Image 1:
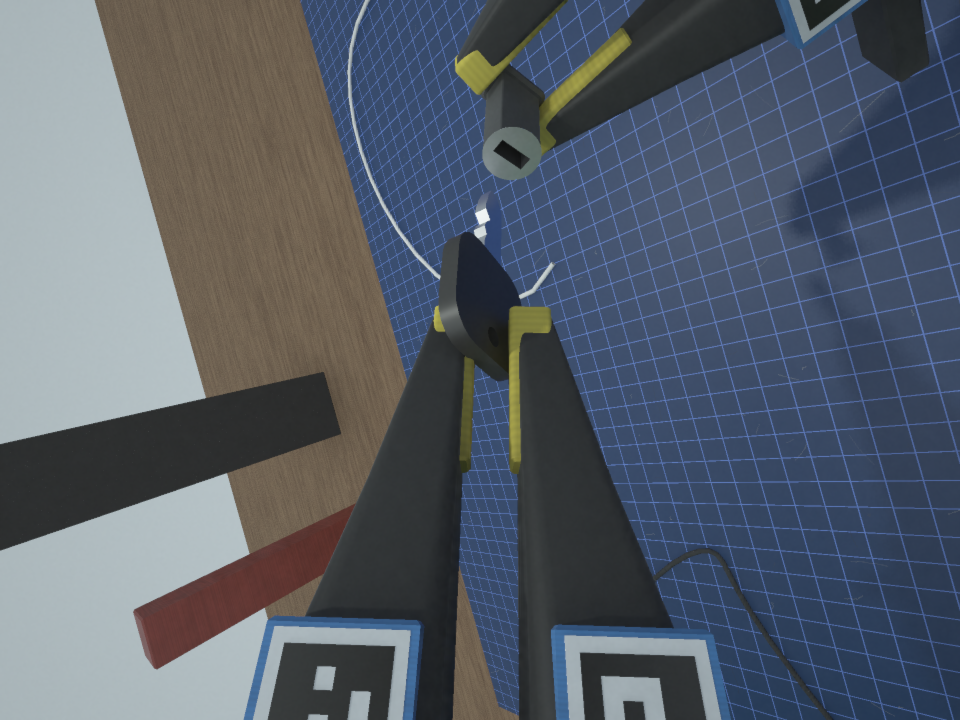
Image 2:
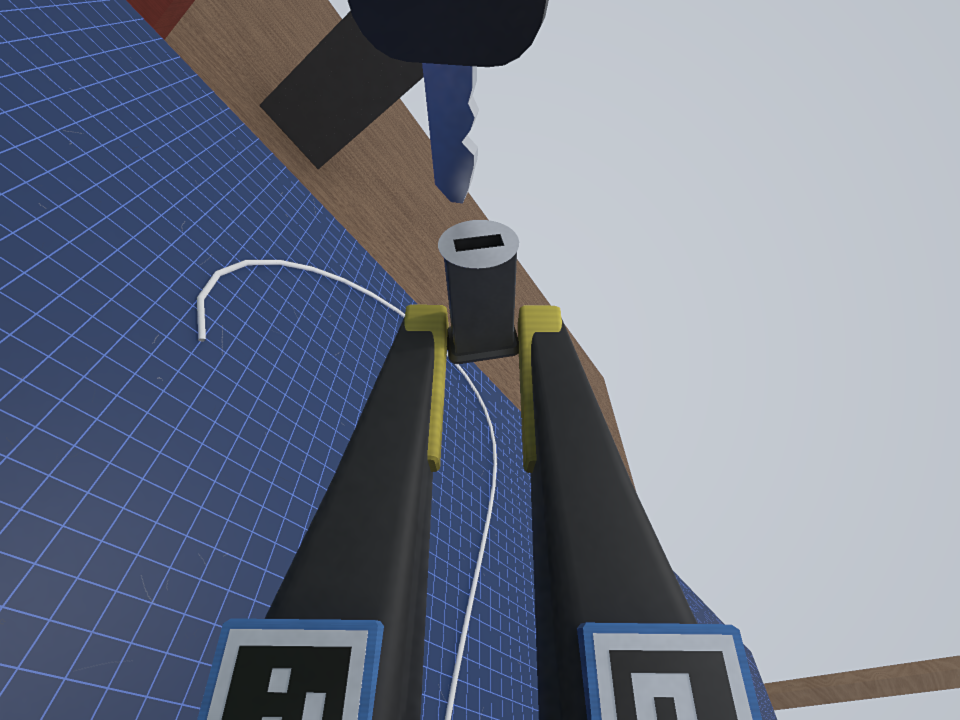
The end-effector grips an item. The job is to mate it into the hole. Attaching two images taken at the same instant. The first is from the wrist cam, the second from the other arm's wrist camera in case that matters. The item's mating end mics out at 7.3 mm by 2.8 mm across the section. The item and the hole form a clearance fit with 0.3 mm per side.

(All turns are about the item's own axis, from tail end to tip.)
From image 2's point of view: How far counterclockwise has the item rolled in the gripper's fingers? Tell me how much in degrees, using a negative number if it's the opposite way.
31
